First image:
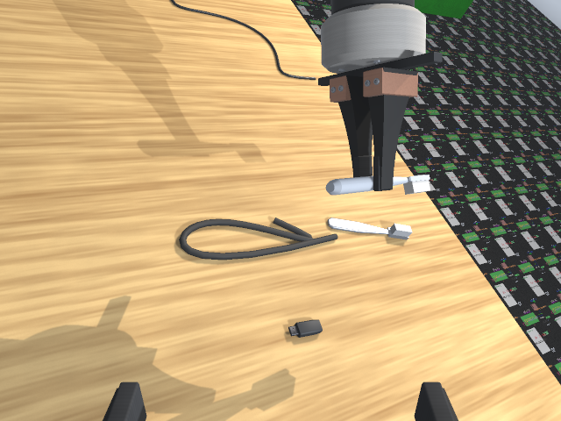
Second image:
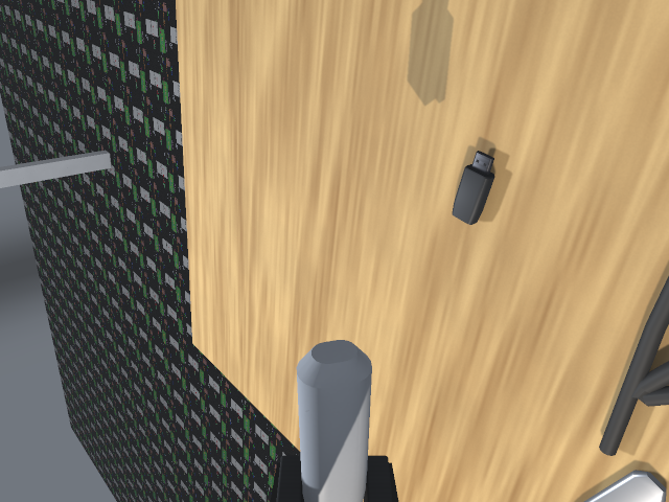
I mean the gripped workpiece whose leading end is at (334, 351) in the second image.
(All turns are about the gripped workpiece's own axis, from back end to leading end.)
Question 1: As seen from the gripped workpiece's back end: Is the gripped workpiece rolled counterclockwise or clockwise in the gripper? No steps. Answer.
Clockwise
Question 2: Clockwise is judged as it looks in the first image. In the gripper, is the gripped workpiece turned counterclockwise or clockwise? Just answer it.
Counterclockwise
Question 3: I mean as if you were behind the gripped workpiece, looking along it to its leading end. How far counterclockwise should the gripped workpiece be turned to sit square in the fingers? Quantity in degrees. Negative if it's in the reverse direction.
14
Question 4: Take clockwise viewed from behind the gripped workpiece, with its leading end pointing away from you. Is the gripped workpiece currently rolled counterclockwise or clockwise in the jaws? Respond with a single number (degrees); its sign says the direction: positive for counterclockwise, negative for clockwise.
-14
